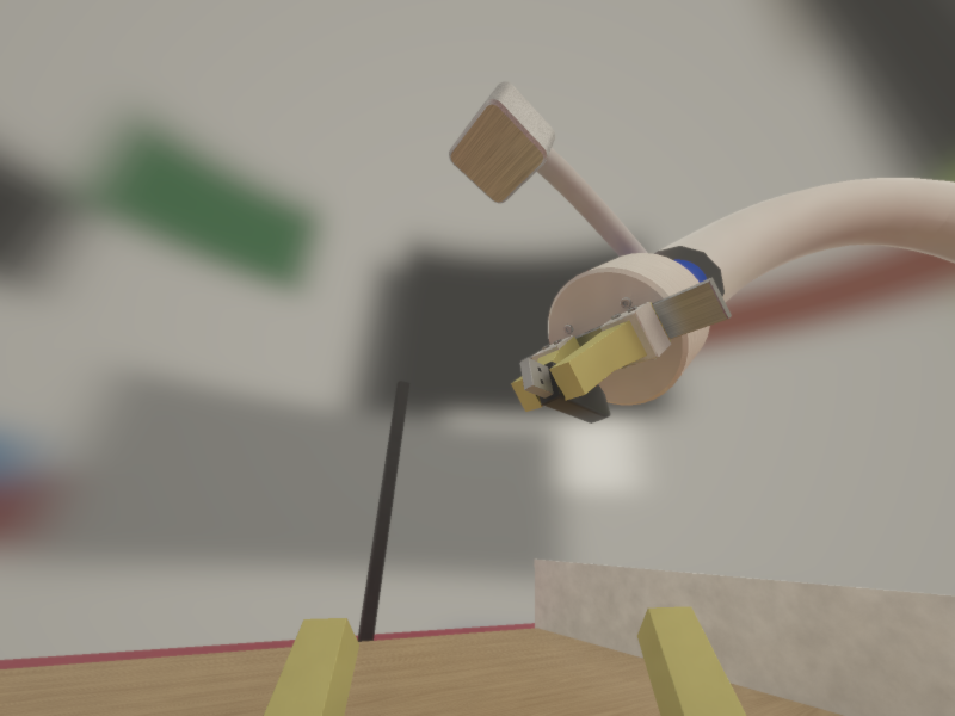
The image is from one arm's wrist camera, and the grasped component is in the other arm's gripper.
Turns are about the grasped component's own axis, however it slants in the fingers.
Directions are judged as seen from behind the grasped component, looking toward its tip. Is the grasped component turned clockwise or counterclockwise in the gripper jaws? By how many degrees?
10.6° clockwise
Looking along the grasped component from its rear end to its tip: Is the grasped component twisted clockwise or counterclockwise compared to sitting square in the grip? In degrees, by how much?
10.6° clockwise
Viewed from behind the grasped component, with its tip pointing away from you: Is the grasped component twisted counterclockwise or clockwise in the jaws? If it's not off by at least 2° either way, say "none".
clockwise
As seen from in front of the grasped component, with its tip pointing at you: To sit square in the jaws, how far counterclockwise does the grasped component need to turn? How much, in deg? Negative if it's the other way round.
-10.6
